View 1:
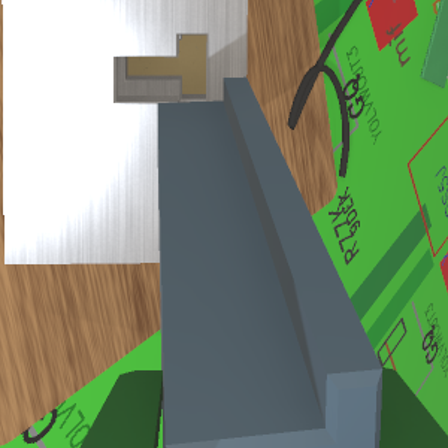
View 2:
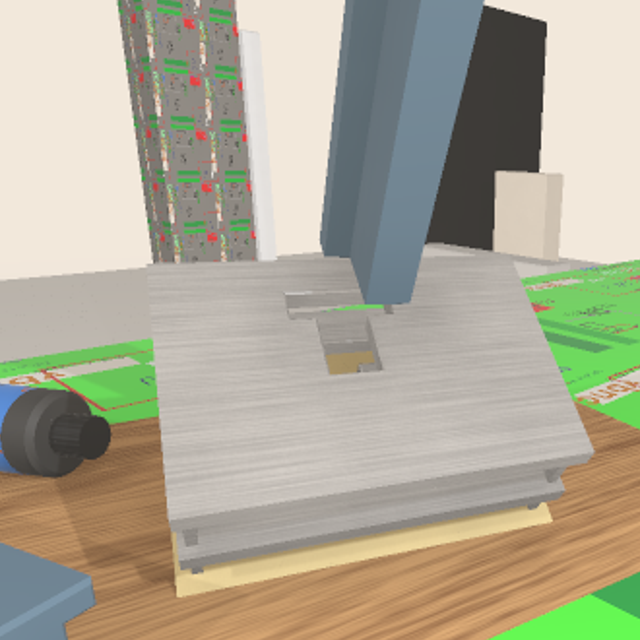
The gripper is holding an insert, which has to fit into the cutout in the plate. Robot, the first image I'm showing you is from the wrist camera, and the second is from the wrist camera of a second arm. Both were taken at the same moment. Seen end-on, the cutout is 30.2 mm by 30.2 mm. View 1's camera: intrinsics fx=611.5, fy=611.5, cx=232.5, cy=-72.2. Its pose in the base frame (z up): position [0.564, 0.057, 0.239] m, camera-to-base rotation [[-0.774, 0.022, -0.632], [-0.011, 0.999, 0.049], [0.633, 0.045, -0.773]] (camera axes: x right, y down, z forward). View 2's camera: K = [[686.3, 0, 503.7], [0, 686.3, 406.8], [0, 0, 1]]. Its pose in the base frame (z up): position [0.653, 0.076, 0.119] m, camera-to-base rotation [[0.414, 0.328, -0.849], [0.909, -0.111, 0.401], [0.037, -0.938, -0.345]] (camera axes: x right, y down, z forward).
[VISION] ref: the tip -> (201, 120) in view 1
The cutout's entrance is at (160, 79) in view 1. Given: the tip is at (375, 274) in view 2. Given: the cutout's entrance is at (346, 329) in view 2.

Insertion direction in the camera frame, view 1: [-0.04, -0.05, 1.00]
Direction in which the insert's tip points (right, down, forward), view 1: [-0.13, -0.08, 0.99]
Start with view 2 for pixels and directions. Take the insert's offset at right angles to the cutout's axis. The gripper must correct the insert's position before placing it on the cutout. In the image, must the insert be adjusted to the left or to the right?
To the left
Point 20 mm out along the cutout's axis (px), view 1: (155, 99)
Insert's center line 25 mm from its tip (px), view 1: (208, 155)
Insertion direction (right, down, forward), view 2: [-0.28, 0.55, 0.79]
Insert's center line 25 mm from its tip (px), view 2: (389, 204)
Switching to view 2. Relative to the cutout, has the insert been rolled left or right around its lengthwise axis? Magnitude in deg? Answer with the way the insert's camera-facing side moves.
0°
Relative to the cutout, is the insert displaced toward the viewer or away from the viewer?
Away from the viewer
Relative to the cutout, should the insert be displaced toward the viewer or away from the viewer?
Toward the viewer
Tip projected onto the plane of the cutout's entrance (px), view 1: (202, 111)
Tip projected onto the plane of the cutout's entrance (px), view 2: (372, 292)
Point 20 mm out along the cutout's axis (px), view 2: (354, 282)
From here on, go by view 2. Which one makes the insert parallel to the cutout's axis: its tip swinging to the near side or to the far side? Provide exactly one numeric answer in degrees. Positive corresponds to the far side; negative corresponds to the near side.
6
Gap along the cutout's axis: 8.1 mm
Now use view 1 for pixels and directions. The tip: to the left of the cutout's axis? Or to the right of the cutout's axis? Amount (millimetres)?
15.2 mm right
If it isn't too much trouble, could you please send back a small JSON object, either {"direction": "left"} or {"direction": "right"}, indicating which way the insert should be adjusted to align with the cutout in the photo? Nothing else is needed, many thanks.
{"direction": "left"}
